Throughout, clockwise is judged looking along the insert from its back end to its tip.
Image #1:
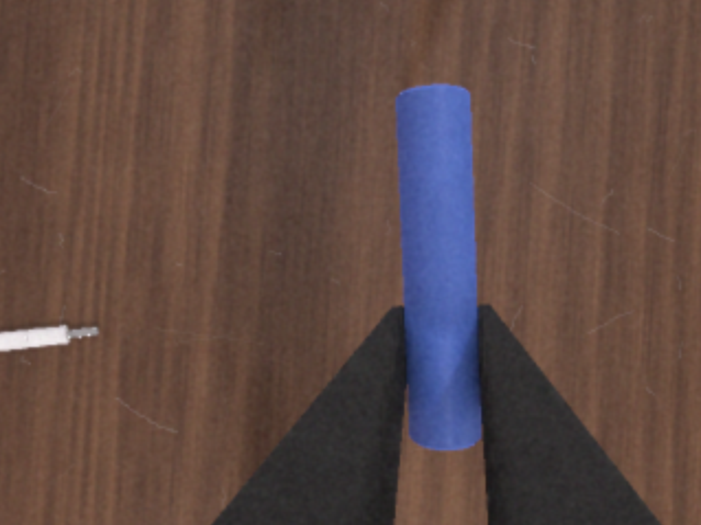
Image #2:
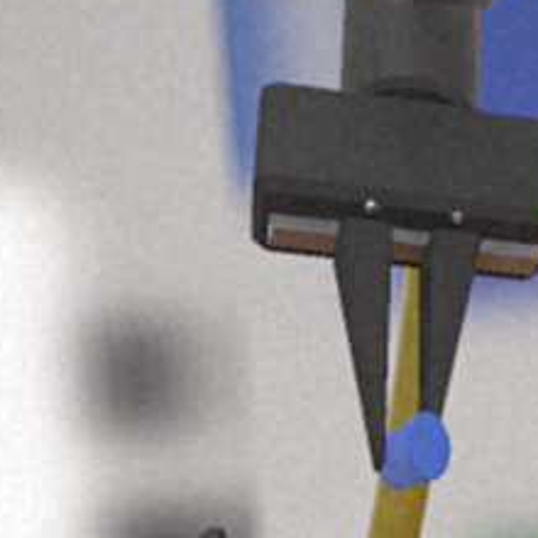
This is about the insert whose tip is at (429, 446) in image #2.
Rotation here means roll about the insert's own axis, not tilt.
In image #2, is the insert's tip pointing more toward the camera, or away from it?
Toward
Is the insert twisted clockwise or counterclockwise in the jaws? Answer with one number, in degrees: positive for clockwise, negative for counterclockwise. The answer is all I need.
9
